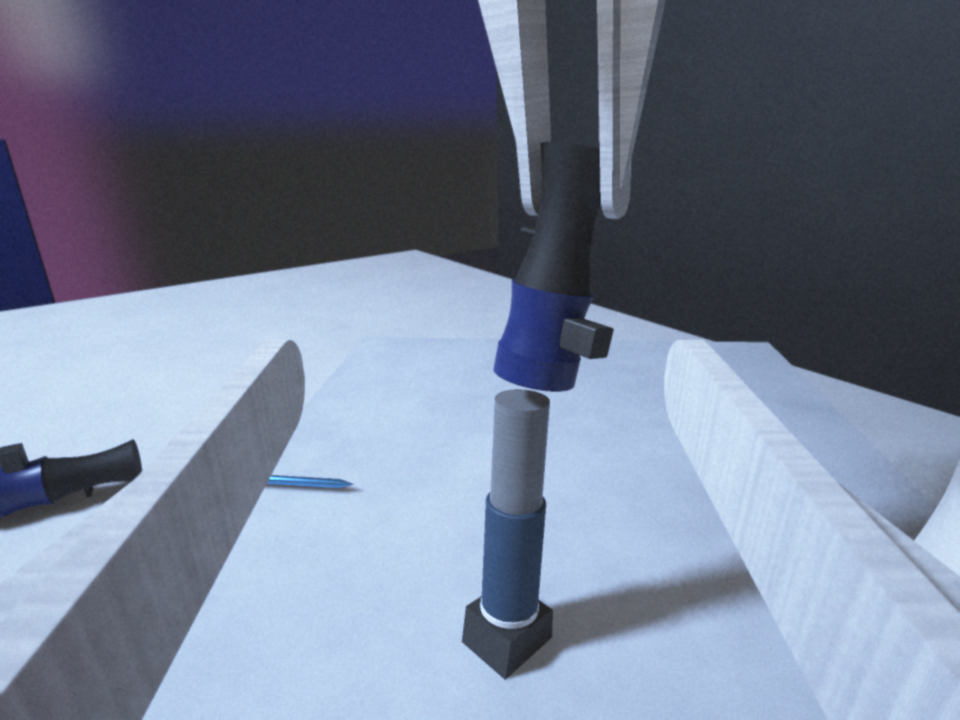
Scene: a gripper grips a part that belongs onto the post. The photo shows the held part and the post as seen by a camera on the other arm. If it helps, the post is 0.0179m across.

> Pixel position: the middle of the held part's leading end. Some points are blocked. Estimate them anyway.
(533, 377)

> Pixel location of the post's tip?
(522, 399)

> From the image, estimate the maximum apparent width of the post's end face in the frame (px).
56

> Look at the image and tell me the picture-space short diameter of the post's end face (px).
21

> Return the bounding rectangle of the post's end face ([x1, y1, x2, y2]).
[494, 389, 550, 410]

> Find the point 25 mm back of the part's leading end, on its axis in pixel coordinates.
(549, 300)

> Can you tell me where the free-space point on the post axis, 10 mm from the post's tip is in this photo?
(524, 370)

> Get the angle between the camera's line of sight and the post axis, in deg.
67.5

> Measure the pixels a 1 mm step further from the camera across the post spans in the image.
1.2

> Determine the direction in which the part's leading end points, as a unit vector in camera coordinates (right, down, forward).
[-0.18, 0.95, 0.25]

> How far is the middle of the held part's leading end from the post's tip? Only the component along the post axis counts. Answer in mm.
7.8 mm

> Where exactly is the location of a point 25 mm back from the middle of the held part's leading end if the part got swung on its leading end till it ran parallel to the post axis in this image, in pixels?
(538, 300)

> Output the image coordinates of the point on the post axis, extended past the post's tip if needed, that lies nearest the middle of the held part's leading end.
(523, 376)

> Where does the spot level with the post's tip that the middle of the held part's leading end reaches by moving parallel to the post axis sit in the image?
(532, 400)

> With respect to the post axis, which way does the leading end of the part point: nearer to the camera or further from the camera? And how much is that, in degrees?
4.3° nearer

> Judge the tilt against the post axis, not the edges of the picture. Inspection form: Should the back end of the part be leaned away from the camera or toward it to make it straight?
The back end should be leaned 4.3° toward the camera.

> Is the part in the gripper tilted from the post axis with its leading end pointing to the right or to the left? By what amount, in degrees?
7.6° left

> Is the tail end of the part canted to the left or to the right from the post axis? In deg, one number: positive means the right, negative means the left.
7.6

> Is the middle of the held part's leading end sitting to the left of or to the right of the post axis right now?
right

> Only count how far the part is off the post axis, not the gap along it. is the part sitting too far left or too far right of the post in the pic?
too far right
